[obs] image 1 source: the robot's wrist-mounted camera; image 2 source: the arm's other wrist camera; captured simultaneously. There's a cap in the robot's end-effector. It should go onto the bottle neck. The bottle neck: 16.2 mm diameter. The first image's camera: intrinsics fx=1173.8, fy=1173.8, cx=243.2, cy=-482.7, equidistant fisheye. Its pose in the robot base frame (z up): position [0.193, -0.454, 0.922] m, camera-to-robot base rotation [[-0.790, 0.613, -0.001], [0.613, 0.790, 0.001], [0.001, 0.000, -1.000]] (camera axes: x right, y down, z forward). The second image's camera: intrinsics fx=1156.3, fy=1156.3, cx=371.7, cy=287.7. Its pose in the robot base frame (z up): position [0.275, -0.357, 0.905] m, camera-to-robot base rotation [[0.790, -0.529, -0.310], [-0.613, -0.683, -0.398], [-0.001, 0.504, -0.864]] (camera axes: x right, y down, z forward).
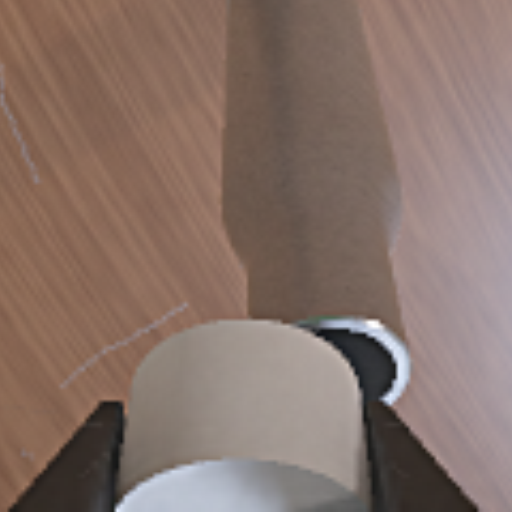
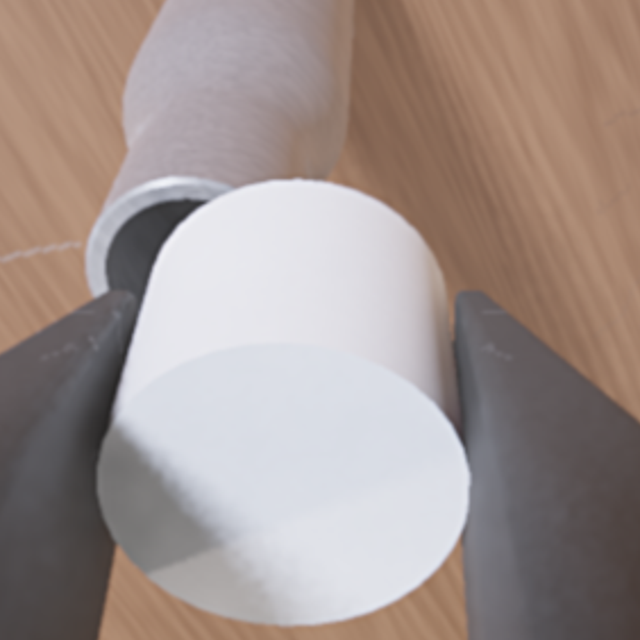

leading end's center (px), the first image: (245, 399)
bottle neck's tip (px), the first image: (329, 376)
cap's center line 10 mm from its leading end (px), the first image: (243, 467)
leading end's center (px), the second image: (298, 312)
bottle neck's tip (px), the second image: (192, 276)
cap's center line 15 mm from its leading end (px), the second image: (288, 443)
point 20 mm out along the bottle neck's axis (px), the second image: (147, 439)
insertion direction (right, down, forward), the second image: [0.00, -0.50, 0.86]
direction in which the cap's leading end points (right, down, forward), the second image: [-0.01, -0.52, 0.85]
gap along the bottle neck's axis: 4 mm
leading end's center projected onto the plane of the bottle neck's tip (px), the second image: (301, 284)
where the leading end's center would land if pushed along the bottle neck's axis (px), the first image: (244, 373)
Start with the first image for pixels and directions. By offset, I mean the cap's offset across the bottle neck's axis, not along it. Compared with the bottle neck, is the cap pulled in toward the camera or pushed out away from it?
Pulled in
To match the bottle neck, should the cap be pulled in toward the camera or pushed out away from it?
Pushed out
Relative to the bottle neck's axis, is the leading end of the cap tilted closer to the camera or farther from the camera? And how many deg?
farther, 1 degree
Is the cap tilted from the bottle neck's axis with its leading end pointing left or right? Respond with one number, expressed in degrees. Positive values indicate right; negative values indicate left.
1
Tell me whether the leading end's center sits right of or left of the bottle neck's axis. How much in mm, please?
left, 8 mm
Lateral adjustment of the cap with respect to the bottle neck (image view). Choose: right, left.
Right
